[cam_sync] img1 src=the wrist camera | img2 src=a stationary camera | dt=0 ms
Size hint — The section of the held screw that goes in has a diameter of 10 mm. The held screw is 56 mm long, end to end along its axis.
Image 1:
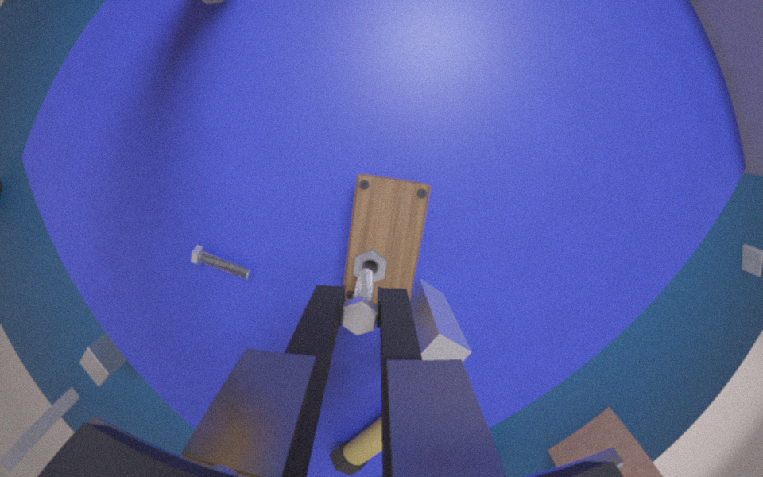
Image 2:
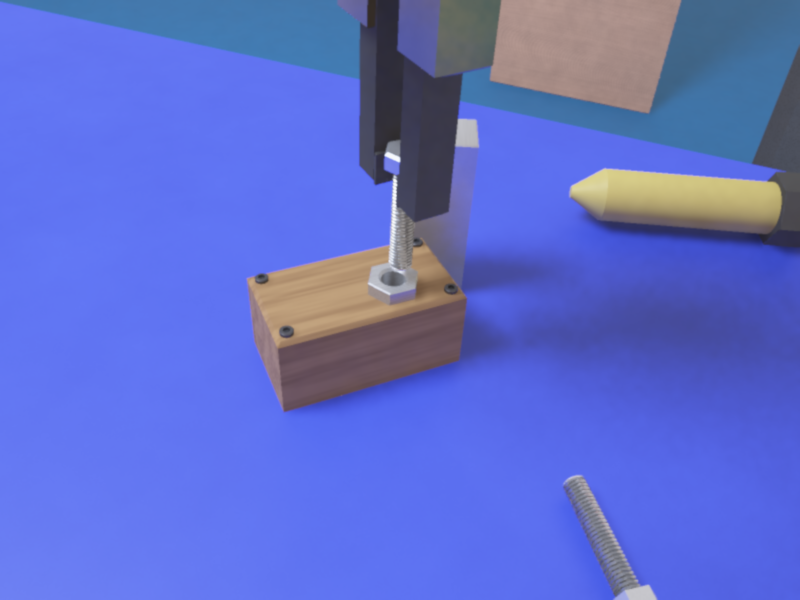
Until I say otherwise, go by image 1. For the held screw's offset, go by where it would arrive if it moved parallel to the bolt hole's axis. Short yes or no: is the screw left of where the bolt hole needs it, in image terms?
Yes
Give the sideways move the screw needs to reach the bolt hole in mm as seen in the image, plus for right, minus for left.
+1.7 mm
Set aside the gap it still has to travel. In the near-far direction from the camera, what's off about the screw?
It's too far from the camera.
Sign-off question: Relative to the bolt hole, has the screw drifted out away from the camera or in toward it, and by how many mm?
Out away from the camera, 2.2 mm
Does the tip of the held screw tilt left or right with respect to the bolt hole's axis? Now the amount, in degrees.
Right, 1 degree
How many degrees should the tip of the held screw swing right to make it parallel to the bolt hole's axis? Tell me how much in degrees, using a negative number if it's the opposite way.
-1
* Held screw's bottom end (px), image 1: (366, 275)
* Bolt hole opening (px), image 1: (369, 268)
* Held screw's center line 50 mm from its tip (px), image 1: (359, 313)
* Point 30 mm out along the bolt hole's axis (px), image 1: (368, 287)
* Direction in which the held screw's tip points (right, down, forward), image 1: [0.01, -0.23, 0.97]
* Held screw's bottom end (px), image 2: (400, 264)
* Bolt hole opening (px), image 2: (393, 276)
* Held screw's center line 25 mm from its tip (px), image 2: (403, 216)
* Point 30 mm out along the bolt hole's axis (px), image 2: (396, 219)
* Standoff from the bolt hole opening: 7.6 mm
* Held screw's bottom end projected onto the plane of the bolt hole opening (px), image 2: (399, 277)
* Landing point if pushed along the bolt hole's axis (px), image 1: (366, 271)
